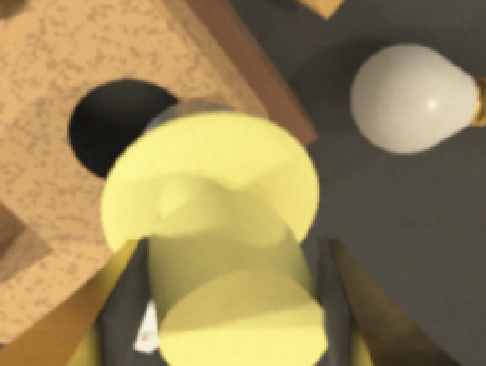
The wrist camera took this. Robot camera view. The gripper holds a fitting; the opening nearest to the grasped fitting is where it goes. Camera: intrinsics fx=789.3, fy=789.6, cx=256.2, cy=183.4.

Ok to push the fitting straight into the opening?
Not yet. Swing the fitting's tail end 5 degrees left, pivoting on its leading end. Move the fitting 15.0 mm left and 2.3 mm toward the camera. Then push it straight in.
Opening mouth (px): (130, 134)
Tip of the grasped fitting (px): (194, 142)
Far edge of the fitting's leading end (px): (195, 181)
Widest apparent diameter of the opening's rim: 125 px
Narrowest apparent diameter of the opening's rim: 107 px
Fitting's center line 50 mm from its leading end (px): (231, 280)
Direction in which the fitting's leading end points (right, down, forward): [-0.20, -0.57, 0.80]
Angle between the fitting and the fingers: 25 degrees
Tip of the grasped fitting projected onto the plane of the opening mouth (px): (194, 139)
